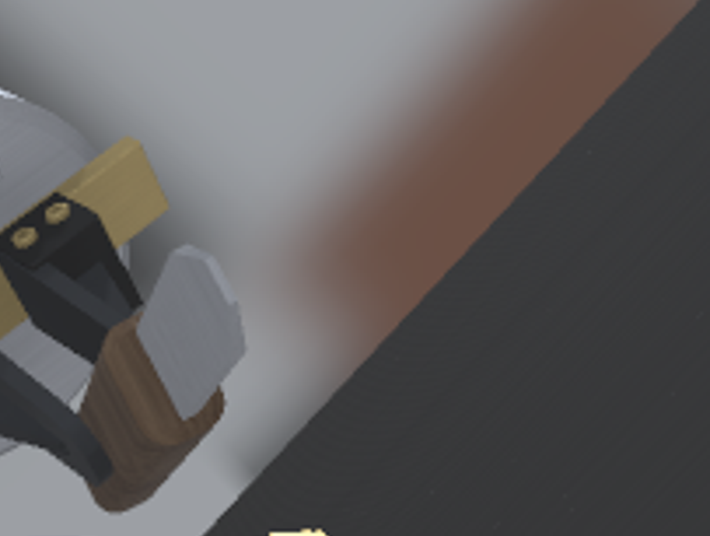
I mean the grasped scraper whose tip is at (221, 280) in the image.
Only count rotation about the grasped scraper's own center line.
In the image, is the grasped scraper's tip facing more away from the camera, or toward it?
toward
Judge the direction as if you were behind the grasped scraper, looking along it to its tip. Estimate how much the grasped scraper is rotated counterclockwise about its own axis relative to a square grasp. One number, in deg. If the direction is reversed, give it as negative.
13
